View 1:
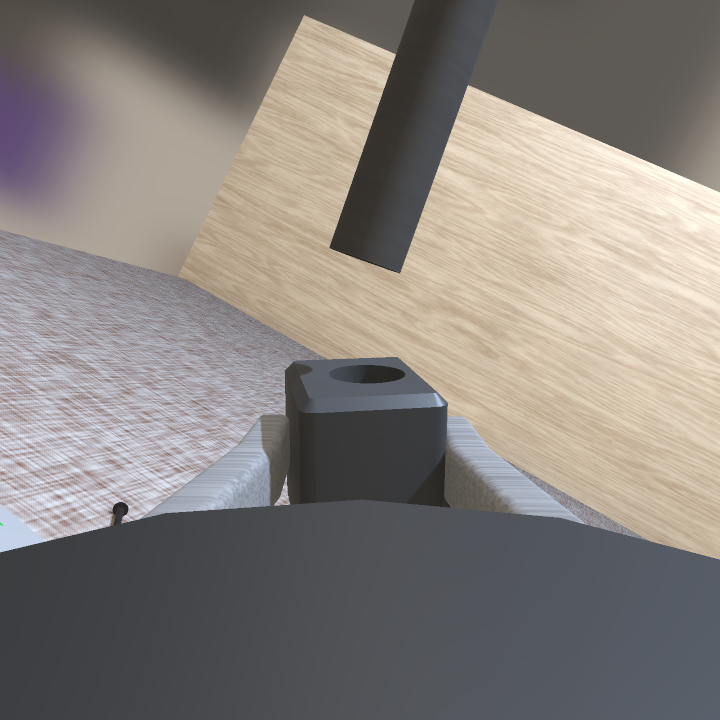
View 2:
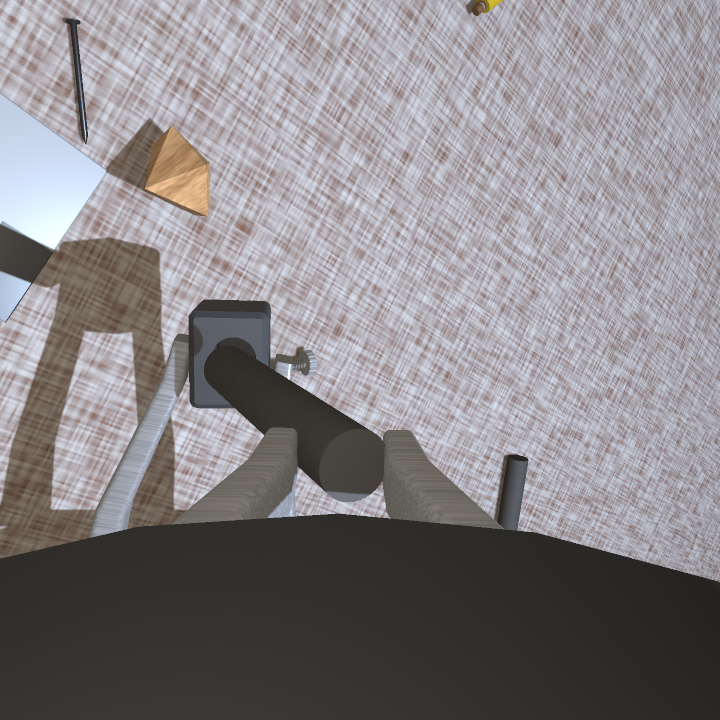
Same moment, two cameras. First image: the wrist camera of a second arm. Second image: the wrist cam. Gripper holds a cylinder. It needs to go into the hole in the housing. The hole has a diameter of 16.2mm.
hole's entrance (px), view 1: (367, 373)
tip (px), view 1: (364, 260)
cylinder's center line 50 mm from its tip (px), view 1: (450, 18)
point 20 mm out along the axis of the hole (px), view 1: (367, 278)
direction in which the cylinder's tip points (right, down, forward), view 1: [-0.33, 0.93, 0.12]
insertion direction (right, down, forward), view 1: [0.00, 0.98, 0.22]
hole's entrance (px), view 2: (233, 359)
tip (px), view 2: (227, 368)
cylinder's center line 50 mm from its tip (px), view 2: (277, 407)
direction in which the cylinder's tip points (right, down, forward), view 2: [-0.44, -0.19, 0.88]
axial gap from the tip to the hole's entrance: 23.3 mm
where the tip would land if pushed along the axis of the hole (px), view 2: (233, 353)
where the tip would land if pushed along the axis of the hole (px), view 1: (364, 371)
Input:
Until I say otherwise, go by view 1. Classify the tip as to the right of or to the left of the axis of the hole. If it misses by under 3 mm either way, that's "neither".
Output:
neither
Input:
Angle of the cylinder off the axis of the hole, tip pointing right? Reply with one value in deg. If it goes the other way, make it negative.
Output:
-19
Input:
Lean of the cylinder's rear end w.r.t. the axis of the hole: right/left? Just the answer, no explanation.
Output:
right
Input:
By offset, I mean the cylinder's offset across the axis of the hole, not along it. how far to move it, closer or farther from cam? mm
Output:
closer, 2.1 mm
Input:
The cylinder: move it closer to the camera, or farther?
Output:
Closer
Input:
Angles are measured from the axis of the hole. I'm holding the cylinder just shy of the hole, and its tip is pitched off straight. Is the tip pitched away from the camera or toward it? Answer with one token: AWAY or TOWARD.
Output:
TOWARD
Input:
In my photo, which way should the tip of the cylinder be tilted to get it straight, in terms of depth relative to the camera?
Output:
Away from the camera
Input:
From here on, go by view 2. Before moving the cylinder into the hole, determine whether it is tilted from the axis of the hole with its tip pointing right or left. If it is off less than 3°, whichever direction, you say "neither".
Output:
left
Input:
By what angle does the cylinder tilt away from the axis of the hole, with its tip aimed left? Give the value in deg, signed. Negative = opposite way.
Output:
20
